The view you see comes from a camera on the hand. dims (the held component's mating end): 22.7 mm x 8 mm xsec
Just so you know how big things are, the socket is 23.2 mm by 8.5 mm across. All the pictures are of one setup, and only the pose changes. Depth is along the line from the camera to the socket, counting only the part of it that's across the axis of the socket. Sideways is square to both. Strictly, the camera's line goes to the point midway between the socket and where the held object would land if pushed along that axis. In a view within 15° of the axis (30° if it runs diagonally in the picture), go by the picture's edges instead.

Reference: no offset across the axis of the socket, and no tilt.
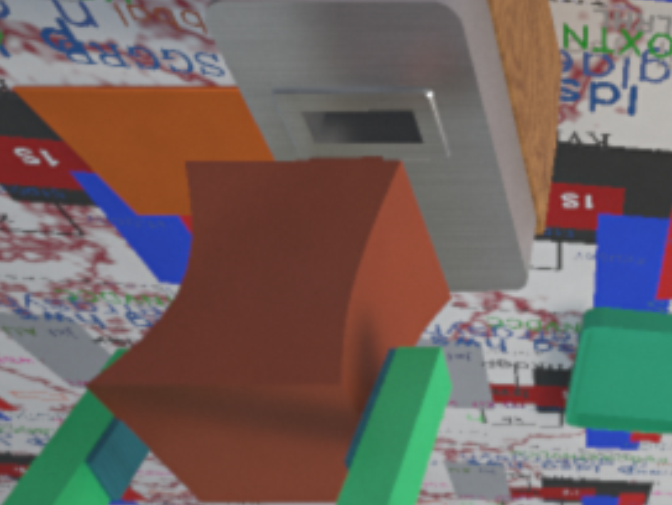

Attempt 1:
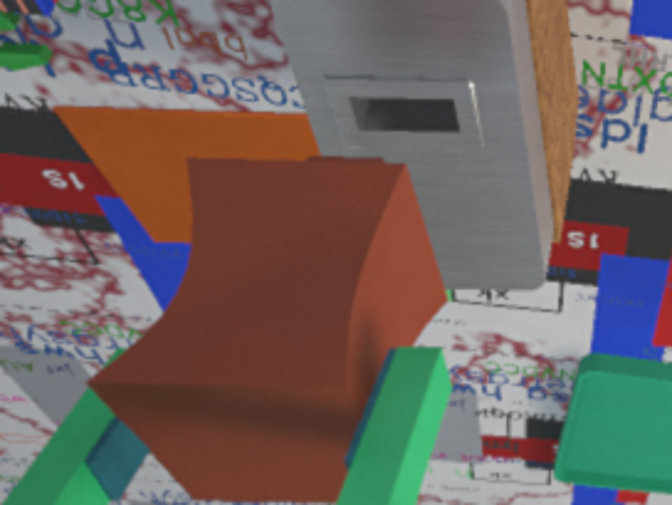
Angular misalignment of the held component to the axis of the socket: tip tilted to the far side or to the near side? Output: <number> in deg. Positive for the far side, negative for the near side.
-6
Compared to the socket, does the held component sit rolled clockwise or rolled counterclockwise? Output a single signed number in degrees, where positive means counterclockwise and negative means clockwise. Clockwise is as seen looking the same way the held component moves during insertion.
0
